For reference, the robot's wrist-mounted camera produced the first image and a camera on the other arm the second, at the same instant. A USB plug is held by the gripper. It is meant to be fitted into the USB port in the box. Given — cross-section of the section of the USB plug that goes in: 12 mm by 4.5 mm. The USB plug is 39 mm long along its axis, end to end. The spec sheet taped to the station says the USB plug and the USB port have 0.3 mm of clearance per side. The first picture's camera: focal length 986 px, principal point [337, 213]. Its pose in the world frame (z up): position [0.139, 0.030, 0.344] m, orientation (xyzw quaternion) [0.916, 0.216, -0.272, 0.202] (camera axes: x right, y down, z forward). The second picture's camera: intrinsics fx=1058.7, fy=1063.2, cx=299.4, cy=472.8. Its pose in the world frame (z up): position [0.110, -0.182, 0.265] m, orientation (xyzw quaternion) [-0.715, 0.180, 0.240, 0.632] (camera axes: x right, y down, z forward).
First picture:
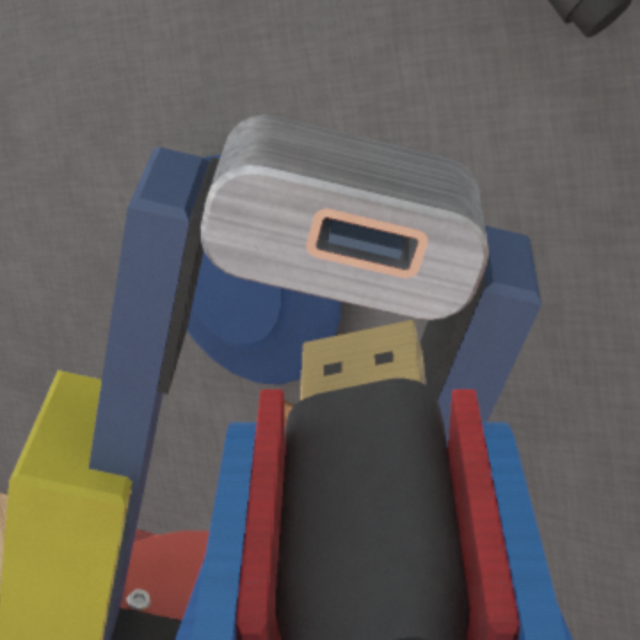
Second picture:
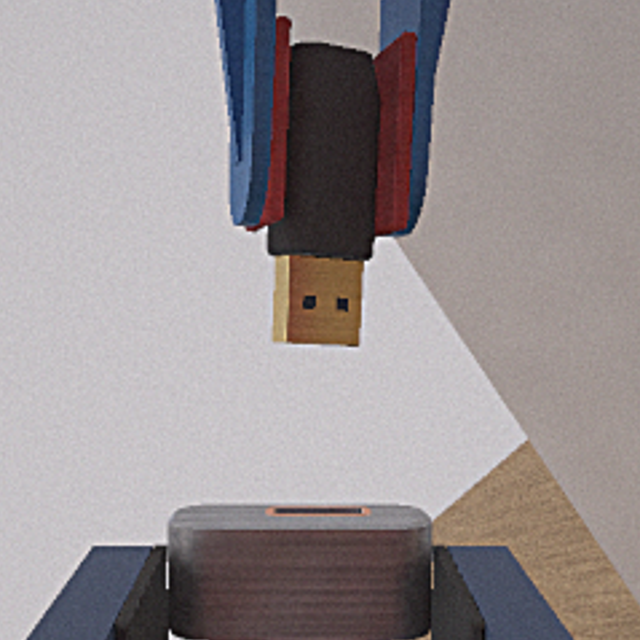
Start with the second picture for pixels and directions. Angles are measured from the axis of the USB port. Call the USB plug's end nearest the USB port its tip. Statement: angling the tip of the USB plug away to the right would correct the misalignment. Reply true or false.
true
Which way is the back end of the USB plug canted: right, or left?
It's canted right.
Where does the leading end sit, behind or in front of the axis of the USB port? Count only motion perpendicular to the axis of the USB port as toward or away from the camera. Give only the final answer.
behind
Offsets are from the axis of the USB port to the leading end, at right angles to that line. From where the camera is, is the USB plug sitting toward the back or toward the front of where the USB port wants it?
back
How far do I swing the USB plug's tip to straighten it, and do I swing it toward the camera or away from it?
2°, away from the camera
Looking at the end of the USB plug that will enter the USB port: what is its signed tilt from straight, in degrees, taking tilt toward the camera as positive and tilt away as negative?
2°
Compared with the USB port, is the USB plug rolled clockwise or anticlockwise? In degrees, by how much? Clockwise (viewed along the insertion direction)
anticlockwise, 29°
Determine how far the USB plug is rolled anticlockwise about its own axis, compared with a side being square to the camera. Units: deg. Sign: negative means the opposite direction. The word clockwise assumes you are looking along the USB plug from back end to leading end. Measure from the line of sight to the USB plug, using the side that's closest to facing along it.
29
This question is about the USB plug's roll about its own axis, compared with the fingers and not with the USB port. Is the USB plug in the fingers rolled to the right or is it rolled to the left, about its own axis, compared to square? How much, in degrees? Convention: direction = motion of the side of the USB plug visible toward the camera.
right, 15°
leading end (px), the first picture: [362, 346]
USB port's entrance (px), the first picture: [366, 243]
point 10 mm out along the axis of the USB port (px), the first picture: [365, 288]
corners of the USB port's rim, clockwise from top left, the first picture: [323, 215], [420, 238], [408, 271], [314, 248]
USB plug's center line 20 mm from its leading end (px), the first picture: [367, 483]
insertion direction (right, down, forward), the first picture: [0.05, -0.50, 0.87]
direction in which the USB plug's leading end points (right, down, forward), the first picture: [0.00, -0.48, 0.88]
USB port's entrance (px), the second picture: [318, 511]
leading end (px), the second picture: [316, 344]
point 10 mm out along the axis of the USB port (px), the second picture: [318, 441]
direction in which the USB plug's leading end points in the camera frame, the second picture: [-0.04, 0.99, 0.11]
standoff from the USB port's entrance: 23.4 mm
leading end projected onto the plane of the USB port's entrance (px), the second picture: [315, 509]
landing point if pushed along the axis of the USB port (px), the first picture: [367, 233]
